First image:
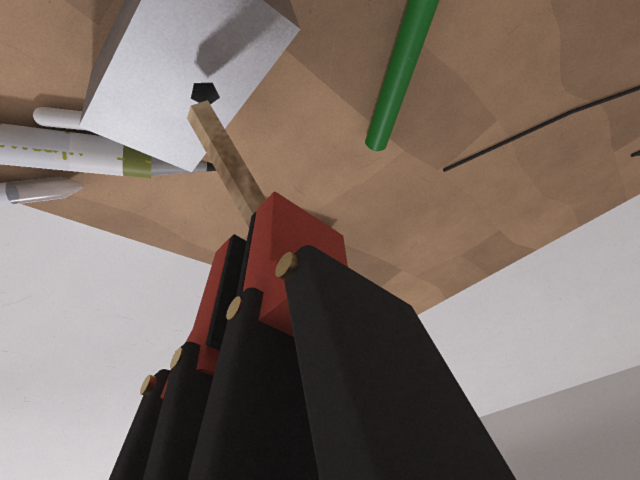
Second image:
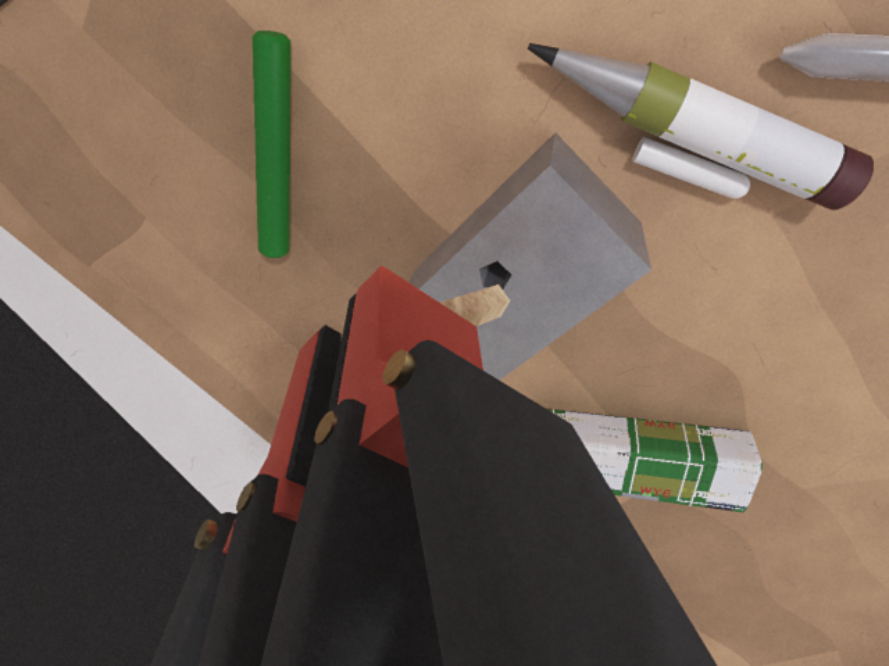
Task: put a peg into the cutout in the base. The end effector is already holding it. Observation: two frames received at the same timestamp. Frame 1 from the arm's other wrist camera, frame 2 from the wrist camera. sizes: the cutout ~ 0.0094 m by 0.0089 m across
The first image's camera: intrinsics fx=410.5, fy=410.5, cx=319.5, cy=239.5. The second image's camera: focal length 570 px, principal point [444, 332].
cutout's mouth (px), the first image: [204, 93]
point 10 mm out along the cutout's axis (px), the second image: [489, 293]
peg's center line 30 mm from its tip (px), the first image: [245, 190]
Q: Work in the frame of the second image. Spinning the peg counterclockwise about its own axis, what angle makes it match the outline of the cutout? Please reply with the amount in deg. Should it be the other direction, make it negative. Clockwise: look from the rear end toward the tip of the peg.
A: 0
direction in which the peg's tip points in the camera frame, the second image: [0.51, -0.20, 0.84]
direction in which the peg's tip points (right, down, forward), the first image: [-0.51, -0.83, 0.25]
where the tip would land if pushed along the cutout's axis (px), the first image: [199, 90]
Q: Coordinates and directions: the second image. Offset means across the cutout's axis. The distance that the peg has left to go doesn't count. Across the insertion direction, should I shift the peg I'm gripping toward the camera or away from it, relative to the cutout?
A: I should shift it toward the camera.
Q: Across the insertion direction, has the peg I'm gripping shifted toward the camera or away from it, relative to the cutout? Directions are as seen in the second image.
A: It has shifted away from the camera.
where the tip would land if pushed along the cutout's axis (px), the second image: [499, 281]
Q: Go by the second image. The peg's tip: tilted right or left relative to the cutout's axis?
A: right
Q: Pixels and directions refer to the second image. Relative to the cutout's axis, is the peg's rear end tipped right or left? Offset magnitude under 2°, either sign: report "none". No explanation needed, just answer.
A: left
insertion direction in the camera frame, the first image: [-0.20, -0.79, 0.58]
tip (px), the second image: [494, 300]
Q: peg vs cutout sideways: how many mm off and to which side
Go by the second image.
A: 1.8 mm, right
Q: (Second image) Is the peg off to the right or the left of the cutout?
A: It's off to the right.
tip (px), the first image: [200, 111]
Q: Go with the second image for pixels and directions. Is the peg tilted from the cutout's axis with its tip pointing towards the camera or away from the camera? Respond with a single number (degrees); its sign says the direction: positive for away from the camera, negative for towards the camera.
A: 14
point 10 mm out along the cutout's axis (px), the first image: [206, 112]
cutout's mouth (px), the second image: [494, 276]
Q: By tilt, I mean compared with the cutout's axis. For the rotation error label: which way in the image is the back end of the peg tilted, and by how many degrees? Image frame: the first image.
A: Right, 22°
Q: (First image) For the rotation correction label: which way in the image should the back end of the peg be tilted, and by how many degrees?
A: Left, 22°
